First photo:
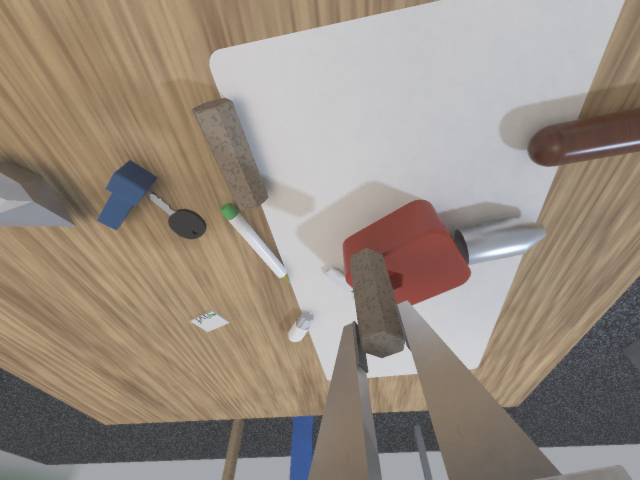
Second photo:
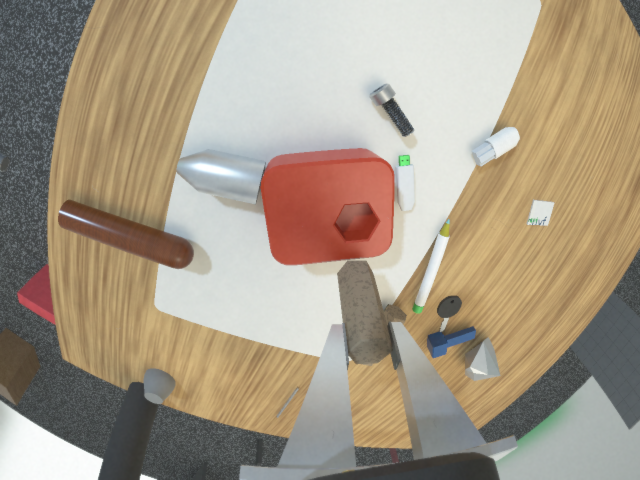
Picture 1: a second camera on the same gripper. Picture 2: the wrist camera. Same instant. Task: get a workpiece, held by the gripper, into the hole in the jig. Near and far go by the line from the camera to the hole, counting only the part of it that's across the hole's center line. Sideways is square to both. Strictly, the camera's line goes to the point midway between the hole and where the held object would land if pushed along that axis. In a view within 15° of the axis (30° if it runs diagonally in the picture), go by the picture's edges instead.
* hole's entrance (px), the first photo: (385, 283)
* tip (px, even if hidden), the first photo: (366, 261)
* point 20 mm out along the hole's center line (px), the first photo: (391, 306)
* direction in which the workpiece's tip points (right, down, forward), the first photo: [0.00, -0.56, 0.83]
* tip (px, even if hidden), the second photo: (355, 272)
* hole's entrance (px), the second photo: (357, 223)
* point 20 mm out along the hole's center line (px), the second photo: (364, 238)
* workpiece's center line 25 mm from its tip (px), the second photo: (360, 300)
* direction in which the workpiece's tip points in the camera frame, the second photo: [0.00, -0.56, 0.83]
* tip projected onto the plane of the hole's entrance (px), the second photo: (353, 268)
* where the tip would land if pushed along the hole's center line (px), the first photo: (365, 256)

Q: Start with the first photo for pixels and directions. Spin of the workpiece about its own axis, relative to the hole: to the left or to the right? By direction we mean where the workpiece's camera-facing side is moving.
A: right

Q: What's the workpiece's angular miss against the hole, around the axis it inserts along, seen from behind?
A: 4.7 degrees clockwise

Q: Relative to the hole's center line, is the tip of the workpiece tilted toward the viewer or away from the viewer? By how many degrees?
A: 6.3 degrees away

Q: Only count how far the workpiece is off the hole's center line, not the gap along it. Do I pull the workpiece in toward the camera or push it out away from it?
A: Push it out away from the camera, 30.0 mm.

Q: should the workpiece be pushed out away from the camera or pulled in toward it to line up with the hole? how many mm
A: pushed out away from the camera, 30.0 mm

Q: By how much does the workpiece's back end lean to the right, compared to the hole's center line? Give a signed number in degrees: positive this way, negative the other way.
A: 1.3
